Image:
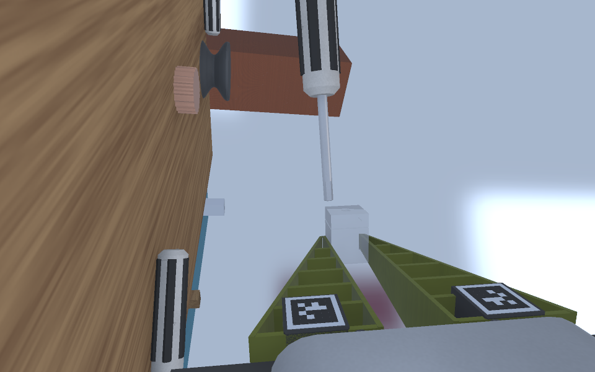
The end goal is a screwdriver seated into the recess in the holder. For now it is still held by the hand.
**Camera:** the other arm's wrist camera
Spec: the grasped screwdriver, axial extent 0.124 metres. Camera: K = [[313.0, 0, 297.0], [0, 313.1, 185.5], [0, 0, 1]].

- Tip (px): x=328, y=200
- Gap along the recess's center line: 5.6 mm
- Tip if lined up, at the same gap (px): x=345, y=199
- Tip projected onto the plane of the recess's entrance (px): x=328, y=210
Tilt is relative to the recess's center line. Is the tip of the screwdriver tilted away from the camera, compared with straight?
No
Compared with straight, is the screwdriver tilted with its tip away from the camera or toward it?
It's tilted with its tip toward the camera.
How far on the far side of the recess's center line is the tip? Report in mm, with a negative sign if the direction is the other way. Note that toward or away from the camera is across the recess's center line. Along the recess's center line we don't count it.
-2.2
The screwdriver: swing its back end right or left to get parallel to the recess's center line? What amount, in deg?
3 deg right
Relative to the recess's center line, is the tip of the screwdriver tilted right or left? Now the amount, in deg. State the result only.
3 deg right
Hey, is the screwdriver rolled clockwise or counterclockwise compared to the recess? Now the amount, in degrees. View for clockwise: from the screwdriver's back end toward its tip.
Unclear from this view: probably between 38 deg clockwise and 11 deg counterclockwise. A closer look or another angle would help.
